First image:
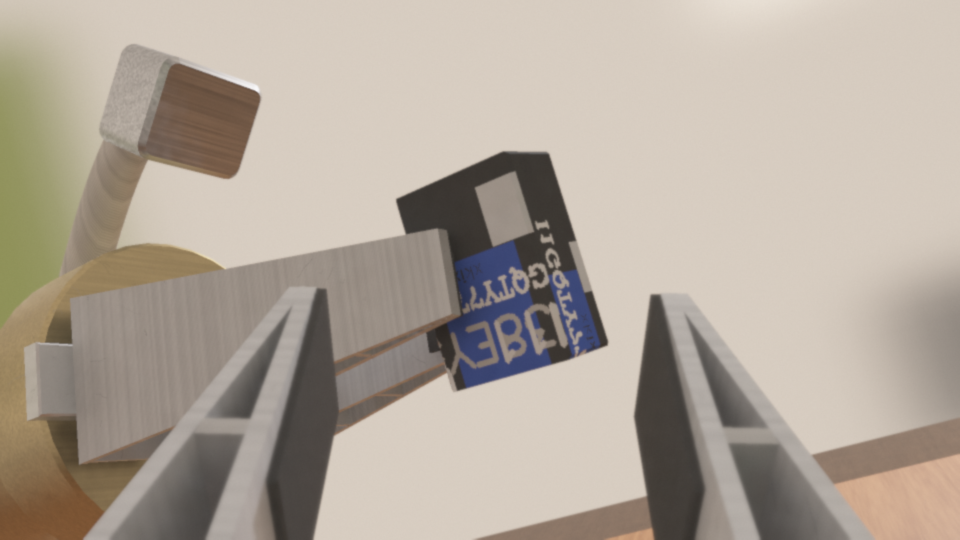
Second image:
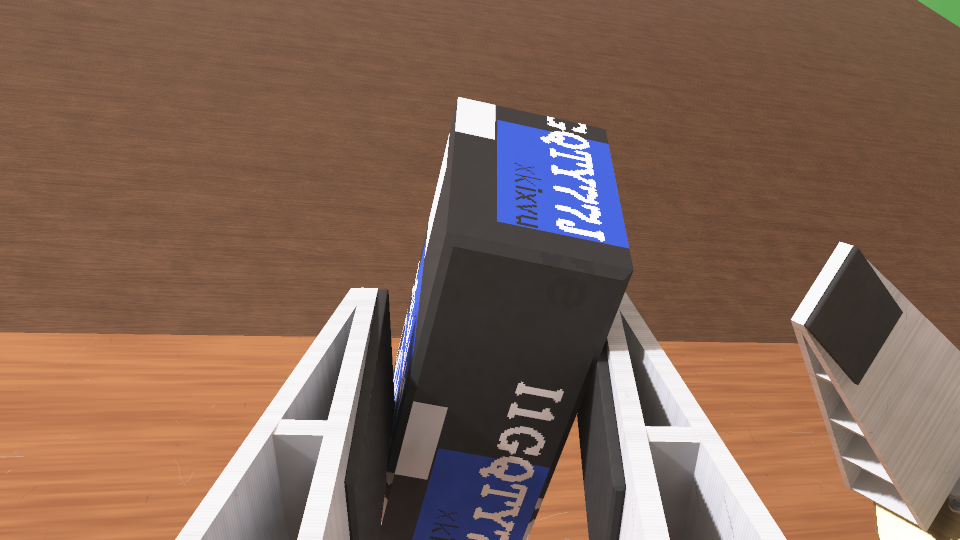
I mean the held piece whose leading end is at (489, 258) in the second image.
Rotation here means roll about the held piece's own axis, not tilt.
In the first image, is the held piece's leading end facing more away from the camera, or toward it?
Toward
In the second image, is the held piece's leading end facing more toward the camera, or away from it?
Away
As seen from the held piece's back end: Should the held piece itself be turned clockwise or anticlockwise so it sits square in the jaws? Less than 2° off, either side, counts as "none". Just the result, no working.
Anticlockwise
